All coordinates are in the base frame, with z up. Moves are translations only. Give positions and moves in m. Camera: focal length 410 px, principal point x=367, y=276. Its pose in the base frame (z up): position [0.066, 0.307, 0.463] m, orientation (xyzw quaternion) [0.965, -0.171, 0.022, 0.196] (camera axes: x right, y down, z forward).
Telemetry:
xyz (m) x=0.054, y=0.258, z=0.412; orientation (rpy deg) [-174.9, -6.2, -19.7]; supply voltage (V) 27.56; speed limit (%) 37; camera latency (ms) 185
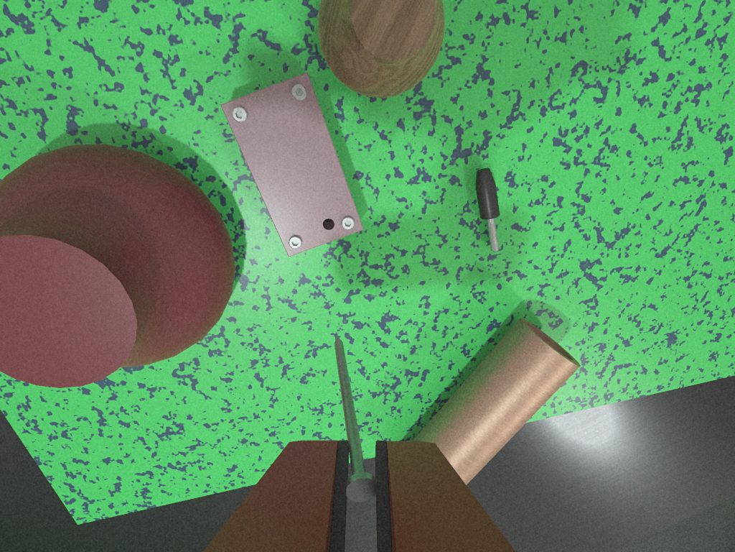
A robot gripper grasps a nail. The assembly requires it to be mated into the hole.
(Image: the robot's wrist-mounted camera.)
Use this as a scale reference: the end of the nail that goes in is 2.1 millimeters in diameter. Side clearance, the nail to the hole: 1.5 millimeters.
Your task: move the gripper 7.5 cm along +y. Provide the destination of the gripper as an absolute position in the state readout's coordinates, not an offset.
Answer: x=0.054, y=0.333, z=0.412

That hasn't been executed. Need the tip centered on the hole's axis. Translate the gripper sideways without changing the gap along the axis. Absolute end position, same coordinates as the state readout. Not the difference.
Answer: x=0.055, y=0.262, z=0.412
